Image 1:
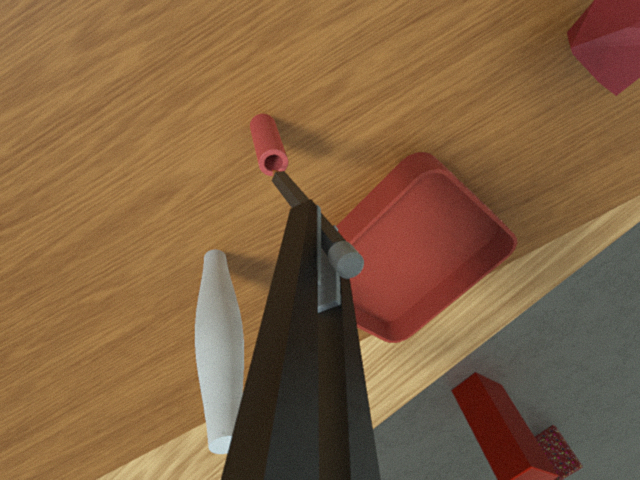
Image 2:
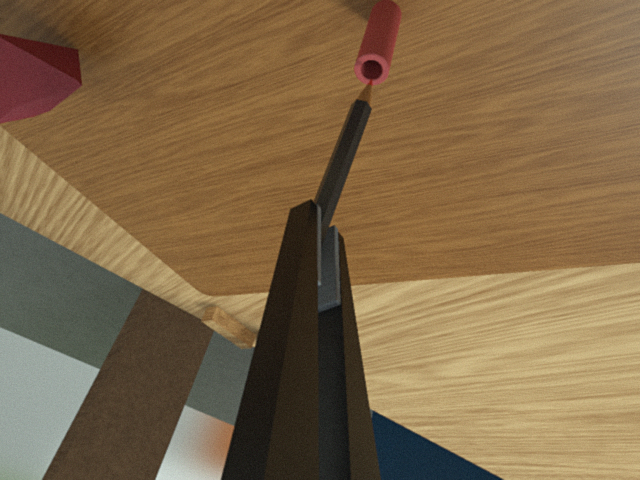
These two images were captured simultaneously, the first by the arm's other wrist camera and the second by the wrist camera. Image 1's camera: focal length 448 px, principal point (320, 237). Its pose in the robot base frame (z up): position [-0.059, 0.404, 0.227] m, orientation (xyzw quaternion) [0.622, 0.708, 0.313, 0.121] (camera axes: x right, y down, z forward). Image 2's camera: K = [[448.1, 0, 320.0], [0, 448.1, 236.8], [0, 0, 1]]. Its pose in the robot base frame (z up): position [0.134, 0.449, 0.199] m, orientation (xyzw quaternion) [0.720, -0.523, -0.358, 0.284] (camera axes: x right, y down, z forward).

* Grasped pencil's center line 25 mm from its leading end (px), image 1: (287, 187)
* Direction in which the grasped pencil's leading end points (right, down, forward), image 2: [0.32, -0.86, 0.39]
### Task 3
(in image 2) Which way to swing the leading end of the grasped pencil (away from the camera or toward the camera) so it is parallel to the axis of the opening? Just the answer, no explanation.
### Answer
Away
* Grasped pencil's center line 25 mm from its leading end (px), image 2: (352, 130)
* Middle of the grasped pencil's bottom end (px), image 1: (273, 170)
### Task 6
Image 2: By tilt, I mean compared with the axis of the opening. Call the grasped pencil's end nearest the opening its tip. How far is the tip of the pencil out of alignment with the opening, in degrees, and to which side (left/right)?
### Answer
5 degrees, right
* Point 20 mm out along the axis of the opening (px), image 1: (280, 185)
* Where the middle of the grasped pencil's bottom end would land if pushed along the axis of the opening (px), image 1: (271, 163)
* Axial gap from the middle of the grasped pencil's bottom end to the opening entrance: 6.3 mm
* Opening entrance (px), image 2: (371, 70)
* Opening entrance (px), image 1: (273, 163)
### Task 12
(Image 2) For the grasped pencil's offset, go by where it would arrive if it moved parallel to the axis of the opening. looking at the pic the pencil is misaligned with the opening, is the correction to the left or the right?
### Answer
to the left
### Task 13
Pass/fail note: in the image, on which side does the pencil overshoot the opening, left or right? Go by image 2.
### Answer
Right
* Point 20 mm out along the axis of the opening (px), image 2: (362, 101)
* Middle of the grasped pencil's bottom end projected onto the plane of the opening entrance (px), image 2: (374, 70)
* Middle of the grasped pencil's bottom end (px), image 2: (371, 80)
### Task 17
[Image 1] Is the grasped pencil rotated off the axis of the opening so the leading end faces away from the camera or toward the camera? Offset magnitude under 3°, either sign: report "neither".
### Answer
Away
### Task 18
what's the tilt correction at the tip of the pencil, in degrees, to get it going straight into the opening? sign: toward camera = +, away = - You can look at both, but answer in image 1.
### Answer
+10°
